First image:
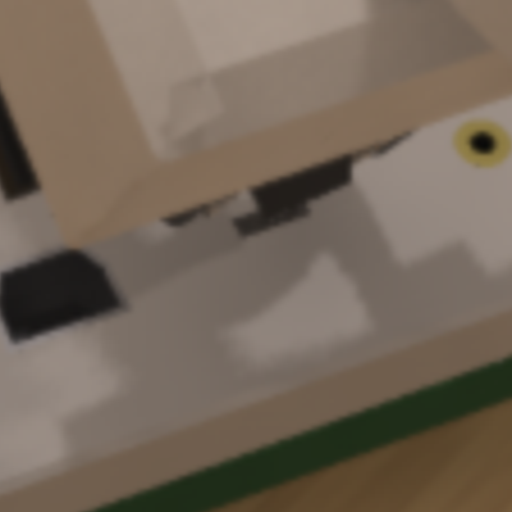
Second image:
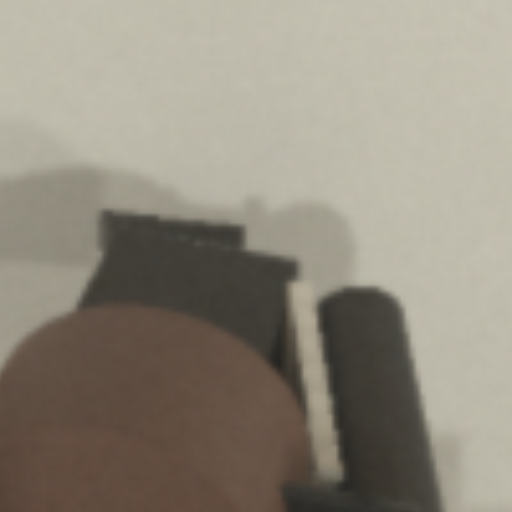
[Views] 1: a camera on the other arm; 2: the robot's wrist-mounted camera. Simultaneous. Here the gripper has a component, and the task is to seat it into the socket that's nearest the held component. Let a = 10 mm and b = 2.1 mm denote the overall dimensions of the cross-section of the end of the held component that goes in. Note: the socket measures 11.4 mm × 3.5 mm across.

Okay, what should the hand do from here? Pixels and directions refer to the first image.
Swing the component's back end 7.5° to the right and 4.9° further from the camera, pivoting on its tip. Shift the component 0.32 cm to the left and 0.22 cm nearer to the camera. Then slide it straight in.

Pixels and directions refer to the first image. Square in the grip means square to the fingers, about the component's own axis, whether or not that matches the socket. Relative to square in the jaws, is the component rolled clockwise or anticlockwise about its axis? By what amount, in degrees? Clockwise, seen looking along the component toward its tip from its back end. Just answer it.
3.4° clockwise
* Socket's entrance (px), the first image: (271, 216)
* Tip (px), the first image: (297, 201)
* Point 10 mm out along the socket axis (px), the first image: (278, 181)
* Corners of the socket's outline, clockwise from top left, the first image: (231, 219), (301, 194), (312, 213), (241, 238)
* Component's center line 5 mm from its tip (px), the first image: (296, 185)
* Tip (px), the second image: (219, 257)
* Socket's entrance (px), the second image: (170, 238)
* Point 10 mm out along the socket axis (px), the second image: (165, 298)
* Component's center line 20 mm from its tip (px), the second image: (168, 380)
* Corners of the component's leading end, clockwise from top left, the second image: (159, 234), (282, 255), (280, 280), (157, 258)
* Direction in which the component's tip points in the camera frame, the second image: [0.27, -0.22, 0.94]
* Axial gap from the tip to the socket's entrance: 0.22 cm
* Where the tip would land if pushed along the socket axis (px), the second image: (220, 244)
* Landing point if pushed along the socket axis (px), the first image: (295, 208)
